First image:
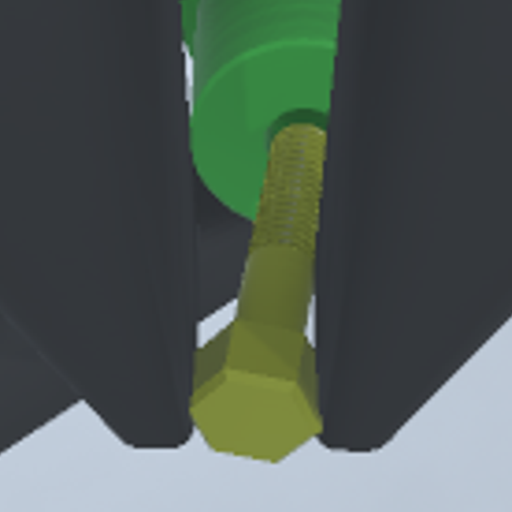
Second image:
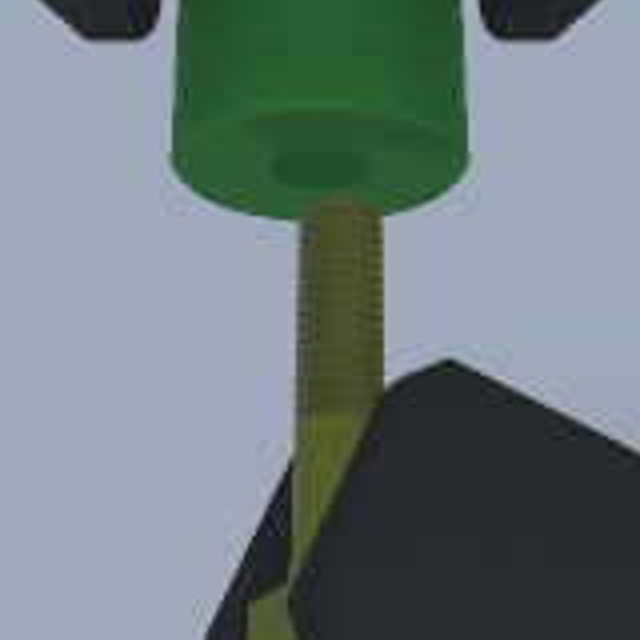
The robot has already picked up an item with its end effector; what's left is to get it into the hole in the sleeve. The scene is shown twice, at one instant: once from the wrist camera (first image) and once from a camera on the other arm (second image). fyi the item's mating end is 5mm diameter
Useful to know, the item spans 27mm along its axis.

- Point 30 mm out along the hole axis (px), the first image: [309, 423]

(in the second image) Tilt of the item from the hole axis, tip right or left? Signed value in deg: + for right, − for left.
0.6

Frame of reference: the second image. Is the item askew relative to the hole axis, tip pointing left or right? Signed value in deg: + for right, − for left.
0.6

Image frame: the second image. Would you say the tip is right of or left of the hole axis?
Right

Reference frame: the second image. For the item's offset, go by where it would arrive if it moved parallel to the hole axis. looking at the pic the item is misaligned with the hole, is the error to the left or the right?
to the right
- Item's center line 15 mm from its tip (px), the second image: [339, 467]
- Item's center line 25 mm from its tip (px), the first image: [255, 399]
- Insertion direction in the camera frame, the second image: [0.00, -0.87, 0.50]

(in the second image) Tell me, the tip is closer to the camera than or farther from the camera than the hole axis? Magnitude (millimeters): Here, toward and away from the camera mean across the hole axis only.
Farther, 0.5 mm

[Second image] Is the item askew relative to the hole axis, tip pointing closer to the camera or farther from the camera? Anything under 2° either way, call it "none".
Farther

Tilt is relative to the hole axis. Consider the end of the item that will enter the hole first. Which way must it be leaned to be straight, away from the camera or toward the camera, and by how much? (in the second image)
Toward the camera, 8.6°
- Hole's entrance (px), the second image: [320, 169]
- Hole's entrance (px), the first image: [304, 141]
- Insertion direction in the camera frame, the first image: [-0.02, -0.68, 0.73]
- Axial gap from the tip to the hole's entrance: 2.8 mm
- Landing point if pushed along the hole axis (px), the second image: [340, 172]
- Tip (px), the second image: [340, 217]
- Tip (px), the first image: [304, 149]
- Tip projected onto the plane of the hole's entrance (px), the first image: [304, 127]
